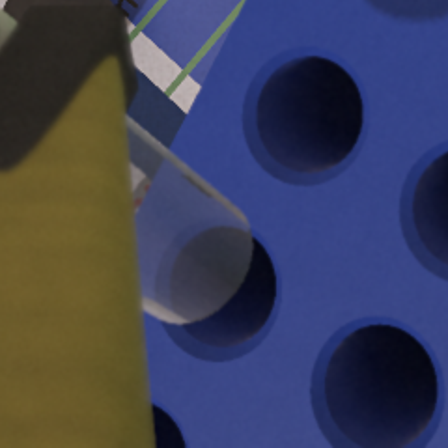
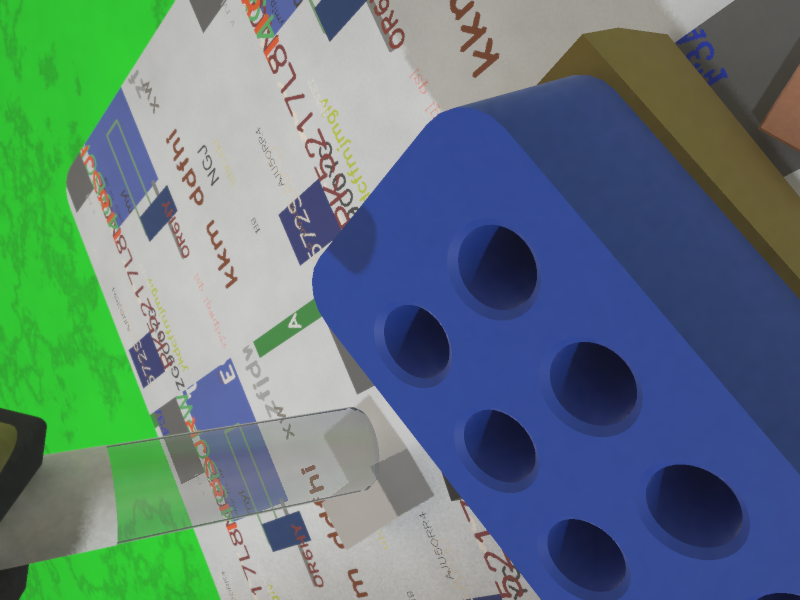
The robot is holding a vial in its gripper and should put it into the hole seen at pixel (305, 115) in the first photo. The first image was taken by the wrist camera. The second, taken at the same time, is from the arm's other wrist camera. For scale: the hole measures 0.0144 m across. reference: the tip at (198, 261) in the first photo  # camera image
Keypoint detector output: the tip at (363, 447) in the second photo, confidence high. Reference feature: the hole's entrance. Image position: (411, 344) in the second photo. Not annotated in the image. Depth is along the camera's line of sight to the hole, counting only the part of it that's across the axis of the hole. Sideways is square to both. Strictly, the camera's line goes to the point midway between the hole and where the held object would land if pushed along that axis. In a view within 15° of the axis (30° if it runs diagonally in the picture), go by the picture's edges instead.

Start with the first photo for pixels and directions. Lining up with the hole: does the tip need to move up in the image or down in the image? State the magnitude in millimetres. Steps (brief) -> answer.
Tip at (198, 261), hole at (305, 115)
Gap along the axis ≈ 27.8 mm
Pushed straight in, it lands at (305, 204)
Its miss has a component of 81.3 px down in the image
Scale that way ≈ 8.17 px/mm
Offset = 81.3 / 8.17 = 10.0 mm
So: Up, 10.0 mm
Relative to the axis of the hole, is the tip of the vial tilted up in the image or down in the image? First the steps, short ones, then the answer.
Tip at (198, 261)
10 mm back along its center line: (156, 231)
If it were straight, that would be at (147, 288)
The difference has a component of 47.8 px up in the image
At about 10.78 px/mm, that's 47.8 / 10.78 = 4.4 mm
Its rear end leans asin(4.4 / 10) = 26° that way, so its tip points down in the image
So: Down
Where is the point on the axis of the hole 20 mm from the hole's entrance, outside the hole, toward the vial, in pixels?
(233, 141)
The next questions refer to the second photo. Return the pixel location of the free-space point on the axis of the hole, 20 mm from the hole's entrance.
(341, 391)
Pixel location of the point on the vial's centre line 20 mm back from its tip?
(228, 472)
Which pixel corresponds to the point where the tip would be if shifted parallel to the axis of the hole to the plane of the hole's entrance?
(461, 371)
